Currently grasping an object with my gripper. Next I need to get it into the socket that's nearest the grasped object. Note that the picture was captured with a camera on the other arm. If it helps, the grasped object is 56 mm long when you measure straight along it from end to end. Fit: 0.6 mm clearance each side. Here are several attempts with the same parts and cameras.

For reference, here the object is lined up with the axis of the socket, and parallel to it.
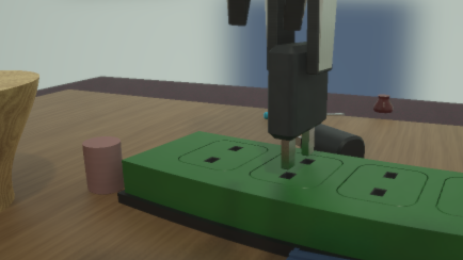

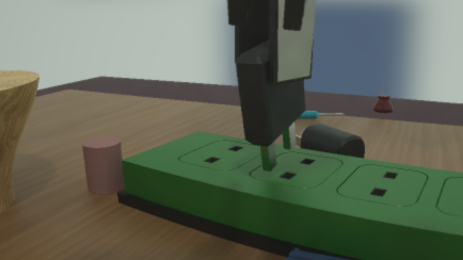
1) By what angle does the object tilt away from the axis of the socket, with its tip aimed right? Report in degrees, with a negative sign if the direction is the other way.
5.1
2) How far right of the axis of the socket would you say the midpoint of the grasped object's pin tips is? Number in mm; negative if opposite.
-9
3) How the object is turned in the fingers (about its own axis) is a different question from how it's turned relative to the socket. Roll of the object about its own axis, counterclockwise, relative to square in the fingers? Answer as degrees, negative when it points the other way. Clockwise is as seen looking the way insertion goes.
31.4
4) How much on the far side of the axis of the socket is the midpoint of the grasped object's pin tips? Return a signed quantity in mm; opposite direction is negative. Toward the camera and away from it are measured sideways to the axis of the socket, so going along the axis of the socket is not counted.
0
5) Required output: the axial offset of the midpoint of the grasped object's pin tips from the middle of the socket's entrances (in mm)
5 mm

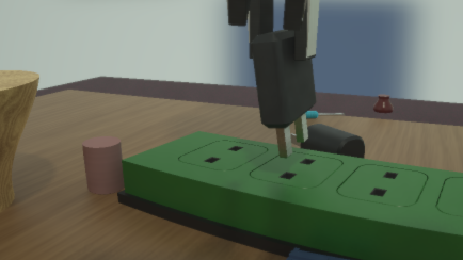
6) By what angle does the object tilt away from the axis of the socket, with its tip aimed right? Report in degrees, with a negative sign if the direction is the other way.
7.4
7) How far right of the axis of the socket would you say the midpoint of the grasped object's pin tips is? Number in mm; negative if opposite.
-2
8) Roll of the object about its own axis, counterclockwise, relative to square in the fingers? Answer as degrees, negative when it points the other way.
-4.6
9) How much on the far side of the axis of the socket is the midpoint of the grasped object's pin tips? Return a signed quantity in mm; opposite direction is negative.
1
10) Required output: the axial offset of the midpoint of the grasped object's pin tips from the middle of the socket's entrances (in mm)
10 mm
